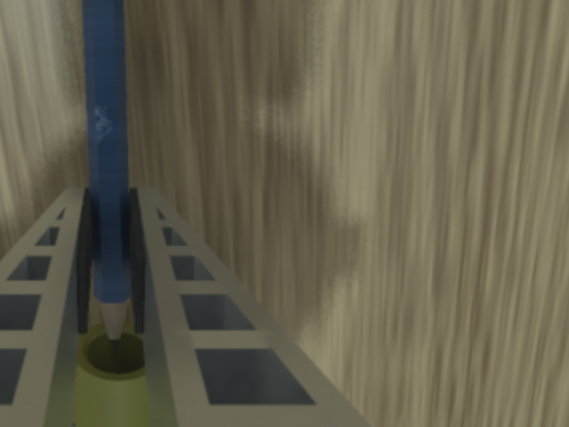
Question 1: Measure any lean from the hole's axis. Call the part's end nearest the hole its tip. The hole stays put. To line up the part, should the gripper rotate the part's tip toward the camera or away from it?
Rotate the tip 9° away from the camera.
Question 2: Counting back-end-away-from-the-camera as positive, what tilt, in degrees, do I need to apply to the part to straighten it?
-9 degrees
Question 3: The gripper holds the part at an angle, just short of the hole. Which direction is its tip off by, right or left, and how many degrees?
Right, 2 degrees
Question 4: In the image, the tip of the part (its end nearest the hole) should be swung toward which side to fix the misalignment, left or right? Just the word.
left
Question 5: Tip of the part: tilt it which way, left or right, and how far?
2° to the left
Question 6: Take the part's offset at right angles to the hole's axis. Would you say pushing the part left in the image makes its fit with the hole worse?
Yes
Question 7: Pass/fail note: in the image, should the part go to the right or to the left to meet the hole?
To the right
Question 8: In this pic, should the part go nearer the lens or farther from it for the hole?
Farther
